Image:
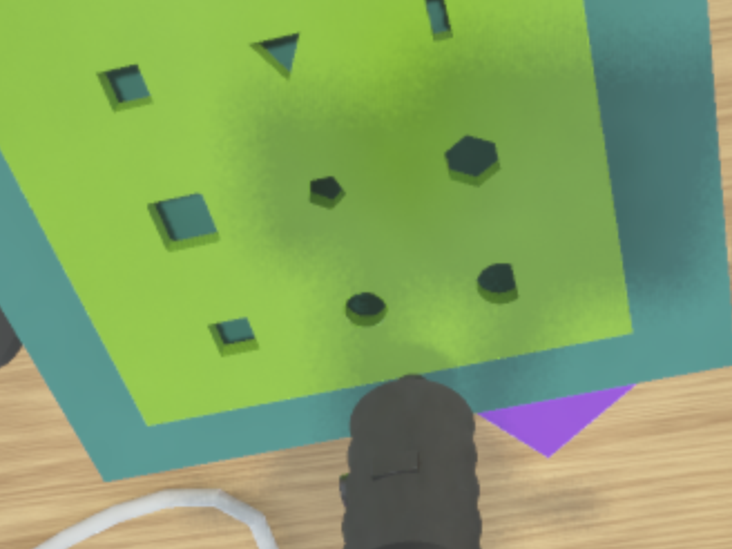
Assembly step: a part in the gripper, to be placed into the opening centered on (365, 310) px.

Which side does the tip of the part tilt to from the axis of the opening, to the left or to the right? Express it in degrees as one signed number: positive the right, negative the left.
0
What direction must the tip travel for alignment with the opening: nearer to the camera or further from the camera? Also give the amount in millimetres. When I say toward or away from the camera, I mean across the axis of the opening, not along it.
further, 6.2 mm
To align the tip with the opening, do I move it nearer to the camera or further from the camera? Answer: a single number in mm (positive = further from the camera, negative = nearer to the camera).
6.2
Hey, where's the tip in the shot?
(412, 387)
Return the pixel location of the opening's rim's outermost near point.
(365, 293)
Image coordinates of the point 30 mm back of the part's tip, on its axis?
(412, 526)
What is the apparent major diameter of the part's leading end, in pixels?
35 px
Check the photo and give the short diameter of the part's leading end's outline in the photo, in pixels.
27 px
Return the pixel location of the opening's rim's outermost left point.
(344, 310)
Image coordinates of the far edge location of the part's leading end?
(411, 400)
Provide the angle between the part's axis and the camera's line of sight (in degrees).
40 deg
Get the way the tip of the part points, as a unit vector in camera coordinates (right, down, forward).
[-0.02, -0.59, 0.81]
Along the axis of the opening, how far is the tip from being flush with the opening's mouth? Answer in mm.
29.3 mm
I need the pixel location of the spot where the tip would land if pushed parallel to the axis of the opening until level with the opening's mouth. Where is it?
(412, 285)
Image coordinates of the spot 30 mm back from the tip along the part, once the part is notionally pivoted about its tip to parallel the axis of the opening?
(412, 526)
